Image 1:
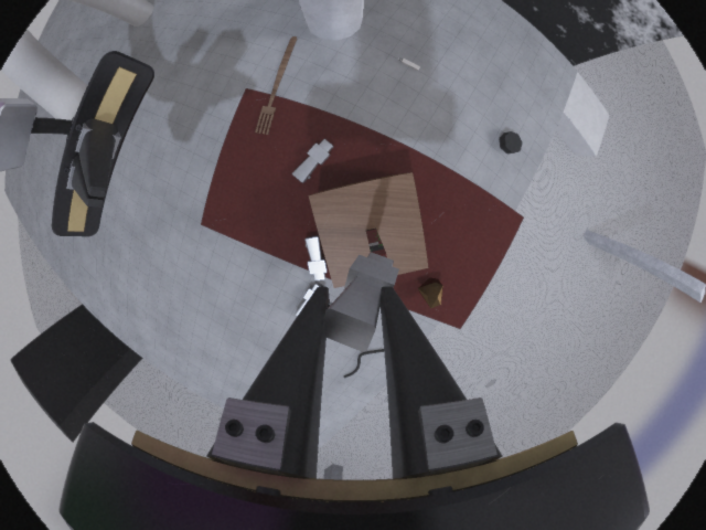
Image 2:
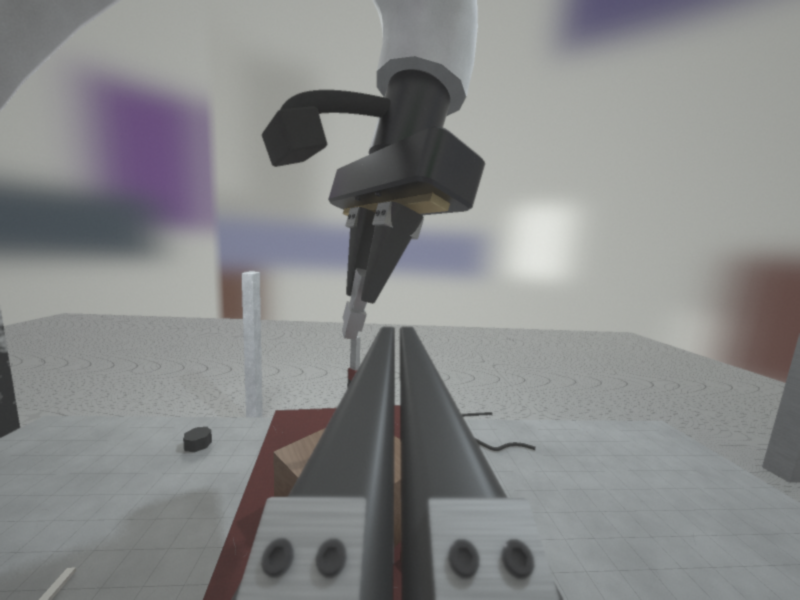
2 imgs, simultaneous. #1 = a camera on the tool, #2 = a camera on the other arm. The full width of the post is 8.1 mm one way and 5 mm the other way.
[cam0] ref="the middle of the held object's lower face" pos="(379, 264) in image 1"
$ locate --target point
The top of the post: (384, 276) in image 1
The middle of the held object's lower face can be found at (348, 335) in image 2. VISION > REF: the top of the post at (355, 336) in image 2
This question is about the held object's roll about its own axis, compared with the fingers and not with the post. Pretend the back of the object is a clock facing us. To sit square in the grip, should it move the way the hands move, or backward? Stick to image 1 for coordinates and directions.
It should move backward, 14.2°.
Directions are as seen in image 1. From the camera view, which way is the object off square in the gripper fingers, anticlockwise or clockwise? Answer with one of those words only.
clockwise
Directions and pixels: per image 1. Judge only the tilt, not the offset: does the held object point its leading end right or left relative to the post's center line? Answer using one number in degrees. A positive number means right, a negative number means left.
17.6
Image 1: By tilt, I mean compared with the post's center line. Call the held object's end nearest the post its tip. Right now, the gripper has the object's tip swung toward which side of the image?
Right
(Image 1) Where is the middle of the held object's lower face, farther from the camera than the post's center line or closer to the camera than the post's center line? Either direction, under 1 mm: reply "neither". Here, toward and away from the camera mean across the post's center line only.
Closer
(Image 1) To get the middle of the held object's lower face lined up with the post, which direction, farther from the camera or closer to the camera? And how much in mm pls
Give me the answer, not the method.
Farther, 9.6 mm
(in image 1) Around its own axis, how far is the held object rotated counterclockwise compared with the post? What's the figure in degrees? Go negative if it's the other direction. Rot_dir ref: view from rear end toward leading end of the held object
-28.1
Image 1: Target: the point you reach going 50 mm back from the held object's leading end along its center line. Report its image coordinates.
(354, 316)
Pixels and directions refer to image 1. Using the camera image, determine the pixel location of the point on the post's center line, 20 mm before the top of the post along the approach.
(389, 291)
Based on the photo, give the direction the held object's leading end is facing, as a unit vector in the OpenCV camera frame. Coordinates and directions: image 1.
[0.29, -0.42, 0.86]
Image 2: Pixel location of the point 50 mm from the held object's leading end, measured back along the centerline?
(363, 283)
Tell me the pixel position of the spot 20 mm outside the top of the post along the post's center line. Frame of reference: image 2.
(356, 315)
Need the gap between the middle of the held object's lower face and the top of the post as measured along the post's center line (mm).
3.4 mm
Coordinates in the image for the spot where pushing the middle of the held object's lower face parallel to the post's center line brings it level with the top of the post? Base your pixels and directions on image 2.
(348, 338)
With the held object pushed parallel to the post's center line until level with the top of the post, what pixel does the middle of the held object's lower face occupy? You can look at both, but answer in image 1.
(378, 262)
